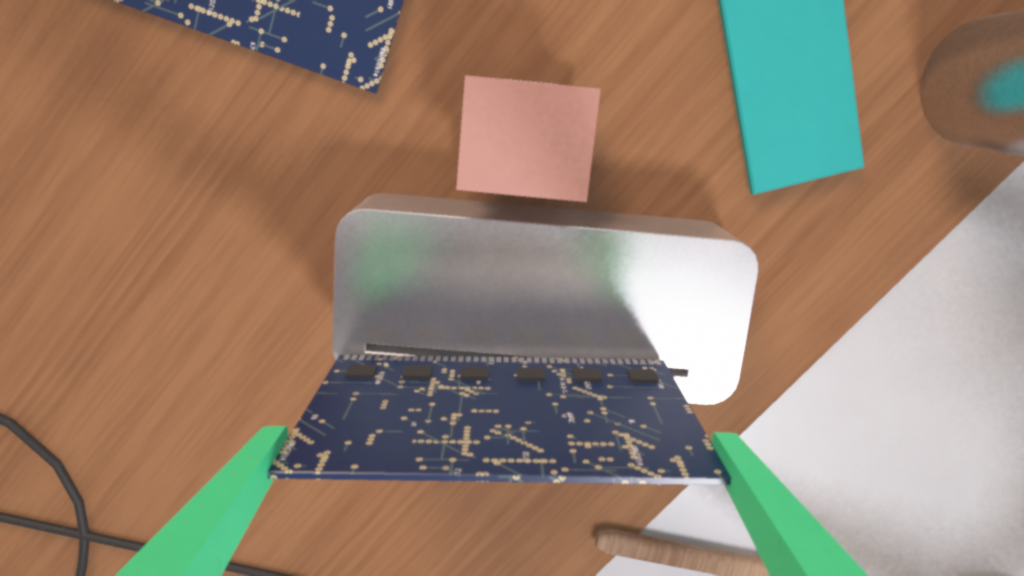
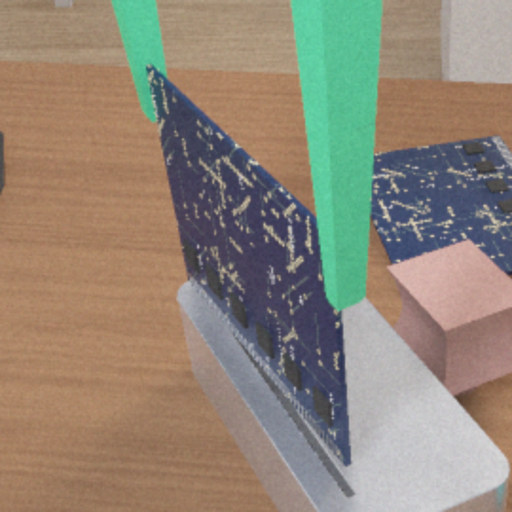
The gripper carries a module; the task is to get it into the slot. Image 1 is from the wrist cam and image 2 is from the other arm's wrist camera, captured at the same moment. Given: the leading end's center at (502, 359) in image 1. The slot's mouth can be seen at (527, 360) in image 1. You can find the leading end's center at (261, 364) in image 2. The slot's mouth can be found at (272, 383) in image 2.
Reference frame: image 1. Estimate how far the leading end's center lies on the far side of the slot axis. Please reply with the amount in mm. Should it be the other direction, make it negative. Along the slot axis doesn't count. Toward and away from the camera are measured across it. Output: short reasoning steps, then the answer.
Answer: Image 1: leading end at (502, 359), slot at (527, 360)
Image 2: leading end at (261, 364), slot at (272, 383)
Let g be the gap along the axis, d the offset away from image 1's camera, and s the offset to the right in image 1
s ≈ -6.9 mm
In image 1 it looks -0.8 mm out along the axis: 0.36 g + 0.93 d + 0.04 s = -0.8
In image 2 it looks 5.3 mm out along the axis: 0.75 g - 0.29 d - 0.6 s = 5.3
Solving: g = 1.2 mm, d = -1.0 mm
Answer: -1.0
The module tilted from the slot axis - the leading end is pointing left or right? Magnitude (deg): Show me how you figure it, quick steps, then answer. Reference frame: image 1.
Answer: Leading end at (502, 359)
50 mm back along its center line: (500, 447)
If it were straight, that would be at (500, 447)
The difference has a component of 0.0 px right
At about 4.95 px/mm, that's 0.0 / 4.95 = 0.0 mm
Its back end leans asin(0.0 / 50) = 0° that way
Answer: 0°
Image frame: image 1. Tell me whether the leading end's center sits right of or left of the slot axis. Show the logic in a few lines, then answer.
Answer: Leading end at (502, 359), slot at (527, 360)
Gap along the axis ≈ 1.2 mm
Pushed straight in, it lands at (502, 357)
Its miss has a component of 25.7 px left
Scale that way ≈ 3.73 px/mm
Offset = 25.7 / 3.73 = 6.9 mm
Answer: Left
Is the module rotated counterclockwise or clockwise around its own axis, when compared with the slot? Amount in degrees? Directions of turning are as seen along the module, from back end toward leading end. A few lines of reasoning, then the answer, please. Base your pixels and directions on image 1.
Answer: Across its leading end, its midline runs from (347, 357) to (655, 361)
Matched to the slot, that would run from (347, 347) to (654, 371)
So it's rolled about 4° counterclockwise
Answer: 4° counterclockwise
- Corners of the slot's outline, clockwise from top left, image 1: (371, 344), (683, 369), (682, 376), (371, 352)
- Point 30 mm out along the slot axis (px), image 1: (531, 407)
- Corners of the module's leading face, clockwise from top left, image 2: (191, 284), (196, 282), (346, 459), (341, 462)
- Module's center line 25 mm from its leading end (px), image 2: (250, 284)
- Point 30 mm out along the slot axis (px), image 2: (259, 287)
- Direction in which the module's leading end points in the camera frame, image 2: [0.01, 0.69, 0.72]
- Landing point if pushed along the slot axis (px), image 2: (262, 367)
